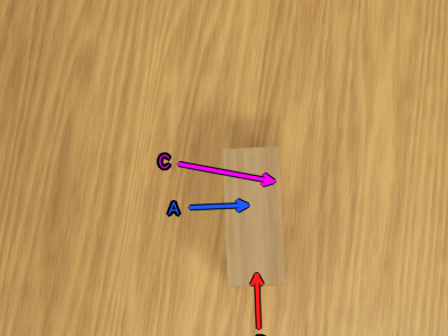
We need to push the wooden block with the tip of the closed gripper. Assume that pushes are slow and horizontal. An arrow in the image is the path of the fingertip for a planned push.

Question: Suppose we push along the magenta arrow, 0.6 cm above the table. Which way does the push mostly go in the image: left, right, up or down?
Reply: right

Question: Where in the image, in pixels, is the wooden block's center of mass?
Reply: (253, 220)

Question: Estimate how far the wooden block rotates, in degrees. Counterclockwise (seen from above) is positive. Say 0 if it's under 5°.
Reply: -44
